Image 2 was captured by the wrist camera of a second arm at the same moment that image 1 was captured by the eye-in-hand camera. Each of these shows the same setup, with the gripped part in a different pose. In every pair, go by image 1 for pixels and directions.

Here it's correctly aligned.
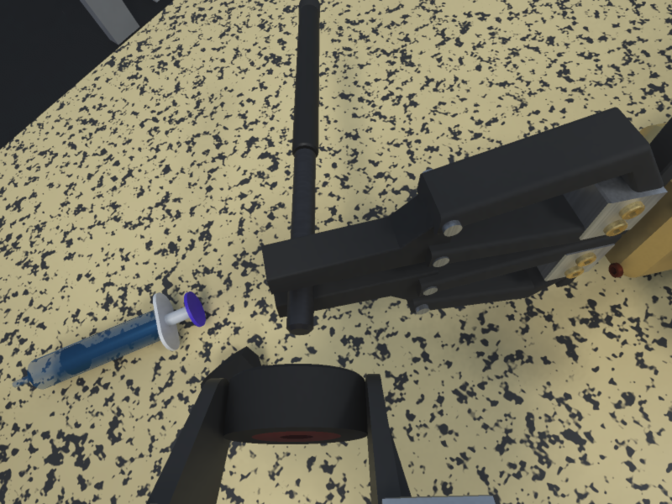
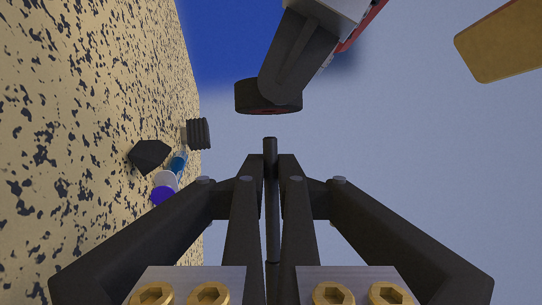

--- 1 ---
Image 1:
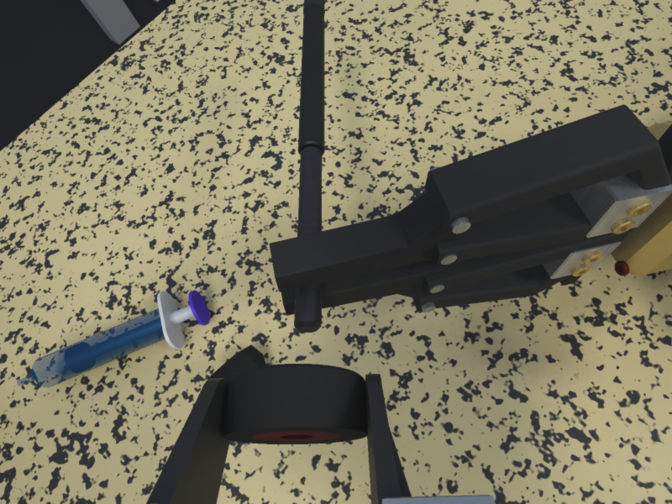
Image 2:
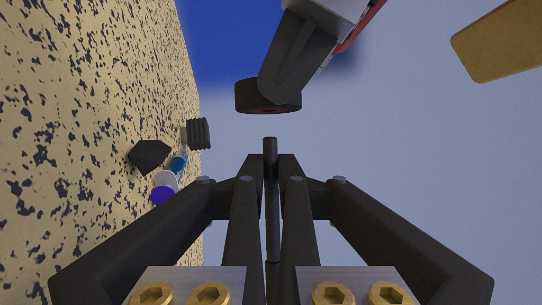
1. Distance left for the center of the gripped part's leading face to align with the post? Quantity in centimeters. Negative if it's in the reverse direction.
-0.2
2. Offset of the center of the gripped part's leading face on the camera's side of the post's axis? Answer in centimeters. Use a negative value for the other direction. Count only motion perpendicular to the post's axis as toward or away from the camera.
0.0
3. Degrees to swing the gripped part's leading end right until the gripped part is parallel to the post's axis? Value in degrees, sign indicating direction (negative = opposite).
0
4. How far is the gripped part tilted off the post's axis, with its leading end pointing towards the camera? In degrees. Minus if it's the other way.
0
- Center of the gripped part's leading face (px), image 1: (298, 380)

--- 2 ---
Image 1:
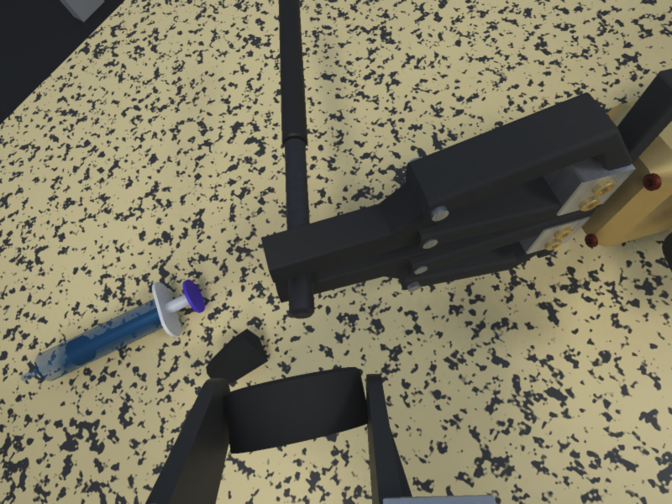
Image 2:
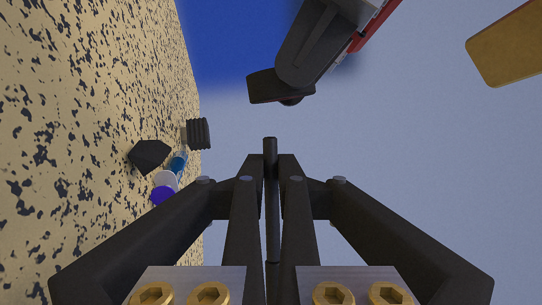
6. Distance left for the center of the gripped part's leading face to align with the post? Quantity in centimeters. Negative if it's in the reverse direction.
-0.3
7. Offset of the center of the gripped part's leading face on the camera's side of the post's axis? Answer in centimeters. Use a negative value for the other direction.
0.7
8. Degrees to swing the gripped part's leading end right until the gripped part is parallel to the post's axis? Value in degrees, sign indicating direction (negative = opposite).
7
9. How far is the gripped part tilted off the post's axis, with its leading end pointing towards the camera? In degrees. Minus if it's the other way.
6
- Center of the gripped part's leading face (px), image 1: (293, 380)
